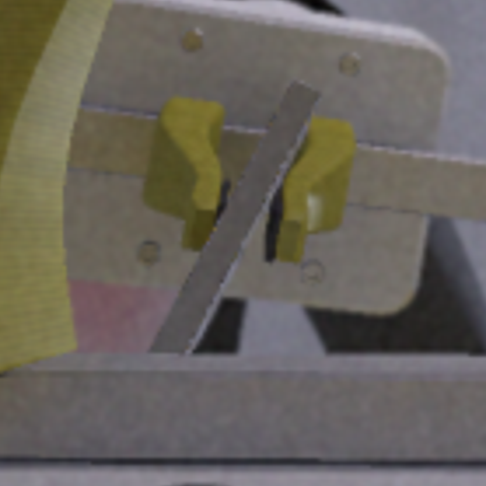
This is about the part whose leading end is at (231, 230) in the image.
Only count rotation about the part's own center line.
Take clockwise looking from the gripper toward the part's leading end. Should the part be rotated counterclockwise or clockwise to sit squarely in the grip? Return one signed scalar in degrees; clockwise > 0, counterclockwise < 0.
19

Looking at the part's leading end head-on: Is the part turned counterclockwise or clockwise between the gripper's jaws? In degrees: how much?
Clockwise, 19°

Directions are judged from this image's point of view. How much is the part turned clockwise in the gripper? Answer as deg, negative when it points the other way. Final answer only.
19
